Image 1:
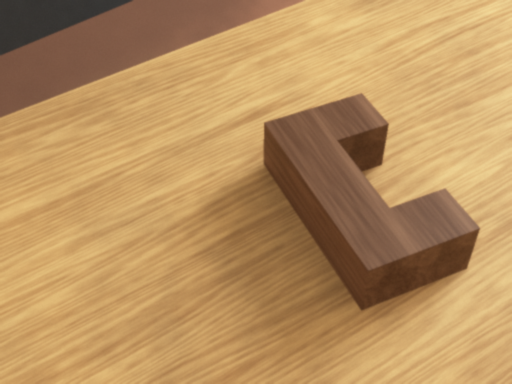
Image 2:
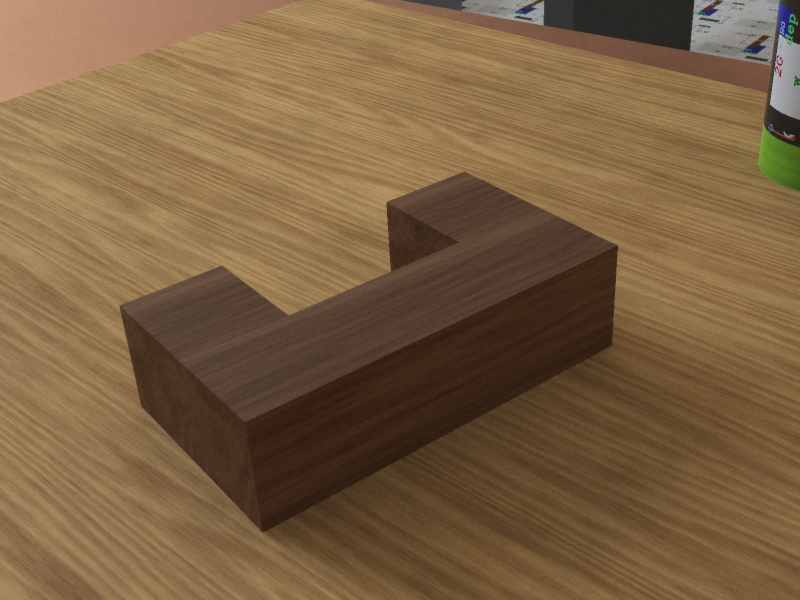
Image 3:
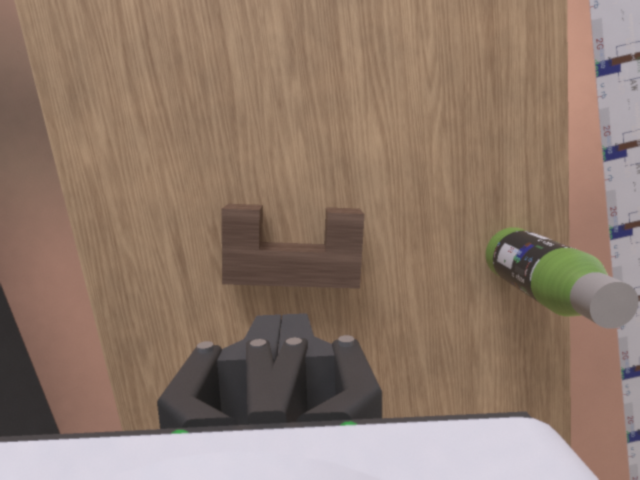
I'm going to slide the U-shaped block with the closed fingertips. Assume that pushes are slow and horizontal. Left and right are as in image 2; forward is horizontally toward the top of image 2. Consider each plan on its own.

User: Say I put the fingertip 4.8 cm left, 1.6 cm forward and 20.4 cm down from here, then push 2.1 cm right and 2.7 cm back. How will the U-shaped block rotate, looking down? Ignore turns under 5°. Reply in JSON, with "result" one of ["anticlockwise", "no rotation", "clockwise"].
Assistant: {"result": "anticlockwise"}

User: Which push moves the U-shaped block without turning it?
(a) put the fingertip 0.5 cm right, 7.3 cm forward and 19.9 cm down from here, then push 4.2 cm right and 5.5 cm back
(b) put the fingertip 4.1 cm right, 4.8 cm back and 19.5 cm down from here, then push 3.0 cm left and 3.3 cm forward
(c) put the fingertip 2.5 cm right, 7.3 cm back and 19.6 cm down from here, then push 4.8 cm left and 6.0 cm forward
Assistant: (b)

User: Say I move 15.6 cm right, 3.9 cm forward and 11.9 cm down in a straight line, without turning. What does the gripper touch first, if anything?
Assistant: Nothing

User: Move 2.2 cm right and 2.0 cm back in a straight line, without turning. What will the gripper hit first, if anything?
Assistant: Nothing

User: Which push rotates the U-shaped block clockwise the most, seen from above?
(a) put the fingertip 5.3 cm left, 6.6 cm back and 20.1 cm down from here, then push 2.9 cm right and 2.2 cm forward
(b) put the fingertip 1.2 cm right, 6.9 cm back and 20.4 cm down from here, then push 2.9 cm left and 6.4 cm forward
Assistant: (b)

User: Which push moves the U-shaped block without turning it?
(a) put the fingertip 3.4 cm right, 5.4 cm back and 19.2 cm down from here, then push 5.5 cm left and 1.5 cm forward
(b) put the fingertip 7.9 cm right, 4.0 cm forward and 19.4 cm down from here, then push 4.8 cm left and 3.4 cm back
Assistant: (b)
